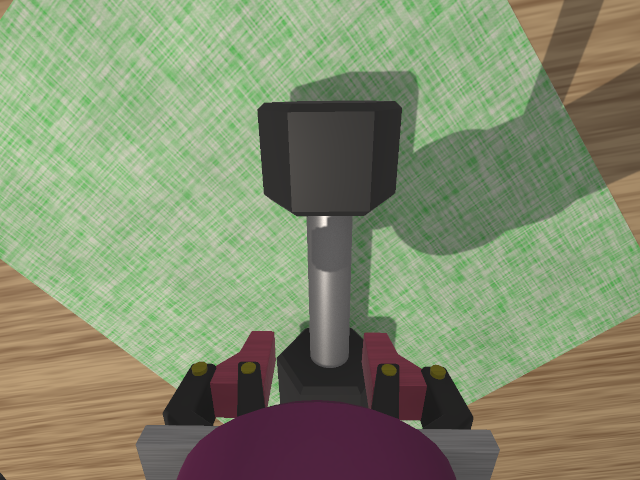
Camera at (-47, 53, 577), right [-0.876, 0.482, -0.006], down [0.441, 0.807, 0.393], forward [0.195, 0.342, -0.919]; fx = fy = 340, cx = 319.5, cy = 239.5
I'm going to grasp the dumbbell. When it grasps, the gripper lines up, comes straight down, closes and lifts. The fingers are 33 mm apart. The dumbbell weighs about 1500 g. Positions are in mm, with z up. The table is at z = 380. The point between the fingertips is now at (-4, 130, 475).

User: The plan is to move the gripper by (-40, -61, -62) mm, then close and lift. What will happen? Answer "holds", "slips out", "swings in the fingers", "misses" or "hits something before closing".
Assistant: hits something before closing
